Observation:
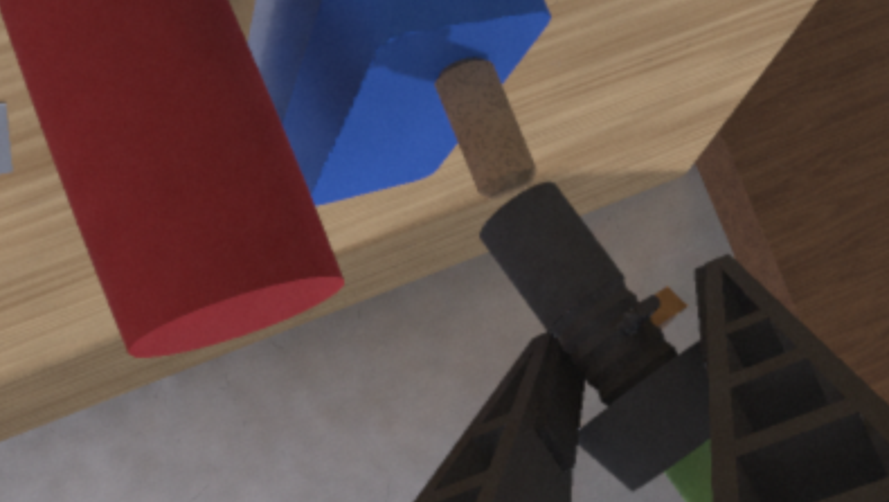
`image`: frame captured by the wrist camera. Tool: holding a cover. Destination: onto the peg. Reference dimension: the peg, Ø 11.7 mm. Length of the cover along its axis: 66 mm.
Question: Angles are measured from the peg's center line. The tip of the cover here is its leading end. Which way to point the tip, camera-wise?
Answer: Toward the camera.

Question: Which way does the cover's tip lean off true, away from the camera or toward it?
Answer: Away

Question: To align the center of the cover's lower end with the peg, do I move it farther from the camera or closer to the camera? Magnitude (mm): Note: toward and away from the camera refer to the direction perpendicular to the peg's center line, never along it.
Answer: Farther, 5 mm

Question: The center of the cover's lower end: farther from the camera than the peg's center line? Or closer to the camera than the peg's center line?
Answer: Closer

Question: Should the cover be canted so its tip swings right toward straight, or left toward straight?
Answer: Right

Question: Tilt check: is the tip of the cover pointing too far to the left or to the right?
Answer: left

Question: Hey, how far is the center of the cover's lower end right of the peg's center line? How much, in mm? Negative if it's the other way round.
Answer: 0

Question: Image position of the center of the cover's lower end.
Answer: (517, 210)

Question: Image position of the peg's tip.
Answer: (511, 189)

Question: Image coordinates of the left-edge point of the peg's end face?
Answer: (489, 198)

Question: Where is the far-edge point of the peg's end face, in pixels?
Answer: (513, 194)

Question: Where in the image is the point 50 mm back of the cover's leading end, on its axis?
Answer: (683, 436)

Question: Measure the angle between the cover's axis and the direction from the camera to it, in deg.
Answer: 74 degrees

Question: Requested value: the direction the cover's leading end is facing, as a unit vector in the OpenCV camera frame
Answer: [-0.59, -0.80, 0.12]

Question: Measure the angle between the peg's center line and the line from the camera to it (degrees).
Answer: 78 degrees

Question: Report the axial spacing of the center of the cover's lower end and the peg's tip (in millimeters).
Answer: 5 mm

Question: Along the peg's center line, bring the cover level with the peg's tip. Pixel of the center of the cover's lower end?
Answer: (506, 185)
